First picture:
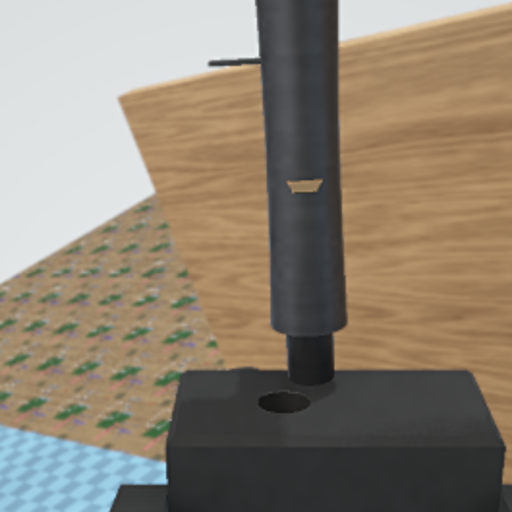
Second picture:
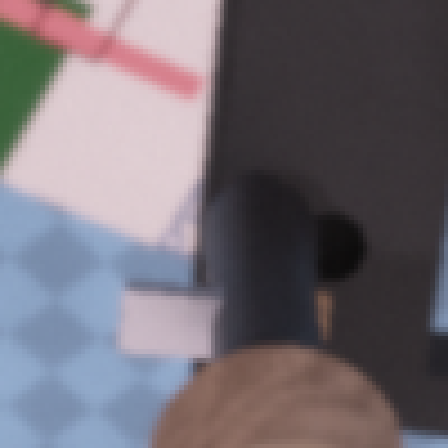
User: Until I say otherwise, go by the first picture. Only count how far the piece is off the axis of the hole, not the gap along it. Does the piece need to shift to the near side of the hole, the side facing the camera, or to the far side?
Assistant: near
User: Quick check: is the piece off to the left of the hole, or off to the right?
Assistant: It's off to the right.
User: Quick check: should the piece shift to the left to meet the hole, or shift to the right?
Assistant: It should shift to the left.
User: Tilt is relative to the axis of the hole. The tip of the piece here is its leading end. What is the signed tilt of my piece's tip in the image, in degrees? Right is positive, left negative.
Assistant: 3°
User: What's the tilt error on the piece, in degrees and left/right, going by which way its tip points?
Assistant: 3° right
